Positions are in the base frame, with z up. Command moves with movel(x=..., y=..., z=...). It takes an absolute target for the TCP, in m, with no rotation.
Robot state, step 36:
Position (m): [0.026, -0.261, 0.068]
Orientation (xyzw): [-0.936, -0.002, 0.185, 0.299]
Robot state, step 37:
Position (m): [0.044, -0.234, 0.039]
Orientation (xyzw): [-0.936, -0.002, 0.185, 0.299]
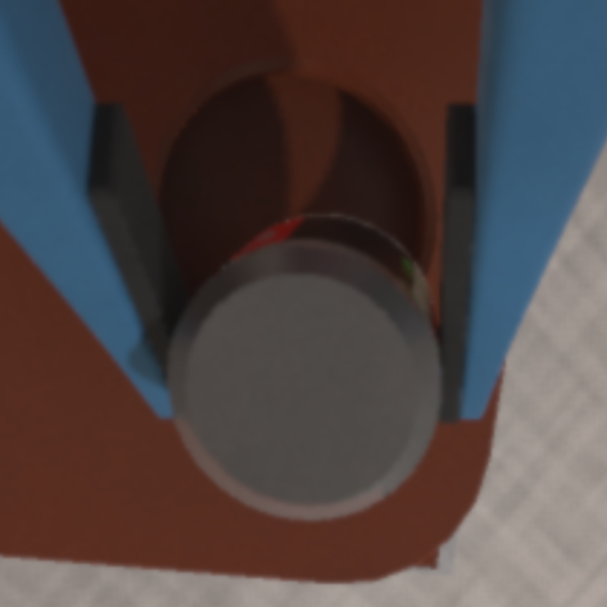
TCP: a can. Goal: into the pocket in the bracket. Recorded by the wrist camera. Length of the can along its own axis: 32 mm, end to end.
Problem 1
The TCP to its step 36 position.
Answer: movel(x=0.026, y=-0.261, z=0.068)

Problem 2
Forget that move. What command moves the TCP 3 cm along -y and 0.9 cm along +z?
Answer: movel(x=0.044, y=-0.264, z=0.048)
